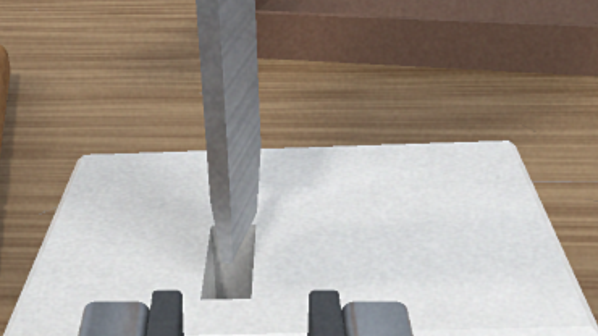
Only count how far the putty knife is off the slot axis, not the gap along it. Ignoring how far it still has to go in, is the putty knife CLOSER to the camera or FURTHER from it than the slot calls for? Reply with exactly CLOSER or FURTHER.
CLOSER

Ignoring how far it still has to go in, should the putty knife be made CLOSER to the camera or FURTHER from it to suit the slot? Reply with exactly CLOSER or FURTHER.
FURTHER

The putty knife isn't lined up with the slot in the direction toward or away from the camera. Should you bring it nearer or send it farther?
Farther

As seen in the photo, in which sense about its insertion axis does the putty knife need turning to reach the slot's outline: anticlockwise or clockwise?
anticlockwise

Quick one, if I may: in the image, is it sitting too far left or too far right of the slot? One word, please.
right
